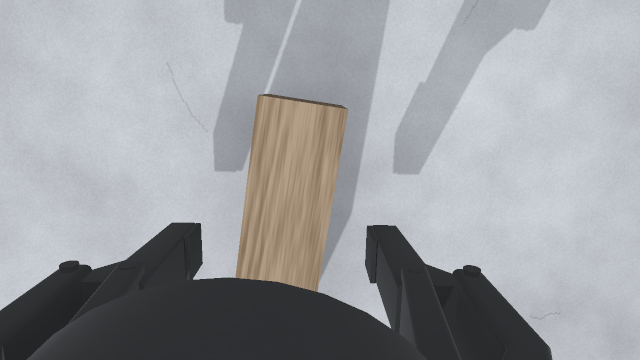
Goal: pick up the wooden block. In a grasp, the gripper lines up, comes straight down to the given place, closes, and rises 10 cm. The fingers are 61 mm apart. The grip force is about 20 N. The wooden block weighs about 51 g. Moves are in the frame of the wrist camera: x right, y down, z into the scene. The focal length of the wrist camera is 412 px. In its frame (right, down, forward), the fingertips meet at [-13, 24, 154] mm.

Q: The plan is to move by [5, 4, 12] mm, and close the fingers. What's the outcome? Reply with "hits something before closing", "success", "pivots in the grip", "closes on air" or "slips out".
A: success

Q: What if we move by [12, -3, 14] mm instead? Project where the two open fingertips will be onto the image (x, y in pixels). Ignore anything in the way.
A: [240, 229] and [390, 231]

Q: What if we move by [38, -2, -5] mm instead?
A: [303, 240] and [472, 242]
